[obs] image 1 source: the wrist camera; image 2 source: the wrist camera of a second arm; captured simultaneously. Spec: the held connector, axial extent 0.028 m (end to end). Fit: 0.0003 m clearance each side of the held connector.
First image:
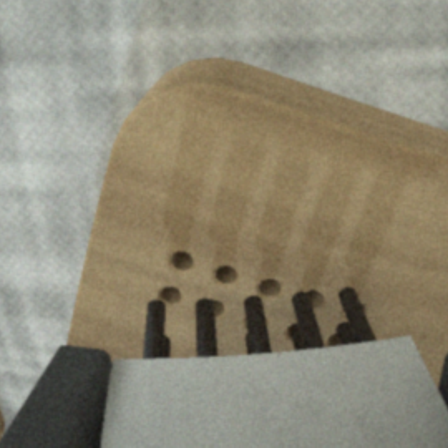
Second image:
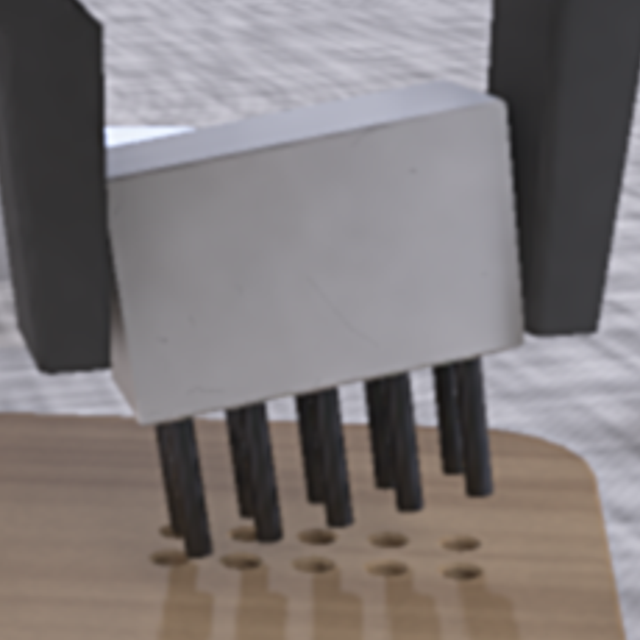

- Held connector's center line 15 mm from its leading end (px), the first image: [270, 425]
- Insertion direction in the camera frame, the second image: [0.03, 0.92, 0.39]
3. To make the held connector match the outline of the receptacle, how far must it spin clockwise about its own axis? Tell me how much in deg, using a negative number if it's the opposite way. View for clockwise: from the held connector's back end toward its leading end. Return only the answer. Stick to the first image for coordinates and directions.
19
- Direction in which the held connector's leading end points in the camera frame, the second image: [0.17, 0.91, 0.37]
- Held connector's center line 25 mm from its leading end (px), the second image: [287, 163]
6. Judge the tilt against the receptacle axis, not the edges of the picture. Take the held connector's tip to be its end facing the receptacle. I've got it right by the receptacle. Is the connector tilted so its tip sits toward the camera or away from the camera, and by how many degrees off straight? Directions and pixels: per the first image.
Tip toward the camera, 2°
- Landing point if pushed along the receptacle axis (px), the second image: [329, 551]
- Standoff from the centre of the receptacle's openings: 3.1 mm
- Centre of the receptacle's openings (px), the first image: [262, 305]
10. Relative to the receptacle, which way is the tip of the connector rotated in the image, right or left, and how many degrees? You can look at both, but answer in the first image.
Left, 8 degrees
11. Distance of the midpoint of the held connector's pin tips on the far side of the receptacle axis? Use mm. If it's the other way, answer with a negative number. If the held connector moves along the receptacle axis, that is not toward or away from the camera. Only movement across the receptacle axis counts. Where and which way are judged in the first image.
-0.3
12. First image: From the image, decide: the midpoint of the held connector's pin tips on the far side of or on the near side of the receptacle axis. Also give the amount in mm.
Near side, 0.3 mm
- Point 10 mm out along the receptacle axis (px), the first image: [260, 365]
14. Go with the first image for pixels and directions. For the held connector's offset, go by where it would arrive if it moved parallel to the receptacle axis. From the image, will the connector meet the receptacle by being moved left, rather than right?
No
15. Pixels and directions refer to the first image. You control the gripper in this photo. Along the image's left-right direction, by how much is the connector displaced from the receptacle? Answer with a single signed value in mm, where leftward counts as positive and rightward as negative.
+0.9 mm
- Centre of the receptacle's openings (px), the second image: [315, 550]
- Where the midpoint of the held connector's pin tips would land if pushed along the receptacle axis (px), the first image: [254, 303]
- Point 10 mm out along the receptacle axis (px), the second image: [318, 418]
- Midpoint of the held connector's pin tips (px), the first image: [253, 320]
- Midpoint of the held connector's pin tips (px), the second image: [330, 511]
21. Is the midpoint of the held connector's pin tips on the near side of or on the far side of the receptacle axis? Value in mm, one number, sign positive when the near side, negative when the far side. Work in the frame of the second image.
0.1
